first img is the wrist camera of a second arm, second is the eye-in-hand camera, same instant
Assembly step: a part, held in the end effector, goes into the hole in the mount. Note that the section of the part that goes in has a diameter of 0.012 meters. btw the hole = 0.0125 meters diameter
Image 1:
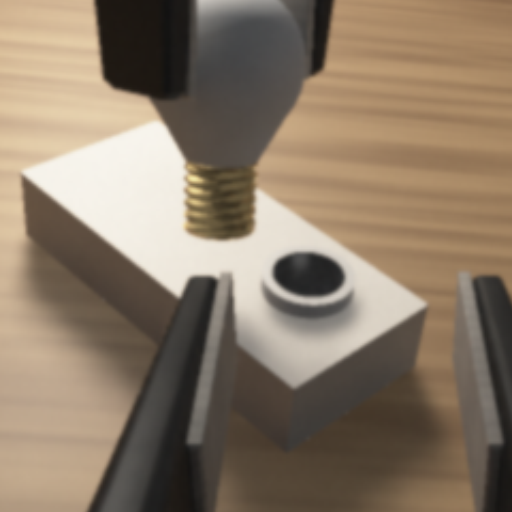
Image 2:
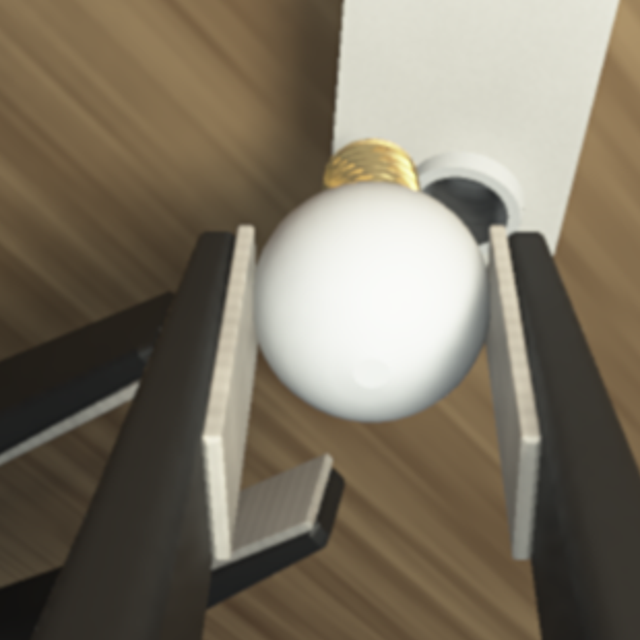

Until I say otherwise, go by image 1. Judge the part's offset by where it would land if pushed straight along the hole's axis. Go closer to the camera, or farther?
Farther.
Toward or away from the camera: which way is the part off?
Toward the camera
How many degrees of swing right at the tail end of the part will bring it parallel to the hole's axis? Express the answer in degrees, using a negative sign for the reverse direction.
2
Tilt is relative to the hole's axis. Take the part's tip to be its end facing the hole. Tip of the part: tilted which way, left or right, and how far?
2° to the right
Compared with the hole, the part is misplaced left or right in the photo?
Left
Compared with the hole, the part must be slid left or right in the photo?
Right
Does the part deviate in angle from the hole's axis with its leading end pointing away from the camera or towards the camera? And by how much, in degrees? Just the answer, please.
18 degrees towards
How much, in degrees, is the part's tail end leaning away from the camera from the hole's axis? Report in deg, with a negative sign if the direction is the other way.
18
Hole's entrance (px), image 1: (308, 274)
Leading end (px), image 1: (219, 230)
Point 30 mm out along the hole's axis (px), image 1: (327, 119)
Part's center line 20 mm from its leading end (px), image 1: (222, 107)
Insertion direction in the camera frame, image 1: [-0.11, 0.78, 0.62]
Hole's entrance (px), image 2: (461, 212)
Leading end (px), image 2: (371, 178)
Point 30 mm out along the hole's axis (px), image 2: (418, 385)
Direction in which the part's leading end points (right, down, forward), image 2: [0.00, -0.51, 0.86]
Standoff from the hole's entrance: 8.2 mm
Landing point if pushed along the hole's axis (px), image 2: (385, 136)
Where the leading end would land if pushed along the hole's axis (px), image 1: (217, 269)
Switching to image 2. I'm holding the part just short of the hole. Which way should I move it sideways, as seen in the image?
Right.
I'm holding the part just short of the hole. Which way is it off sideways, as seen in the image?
Left.
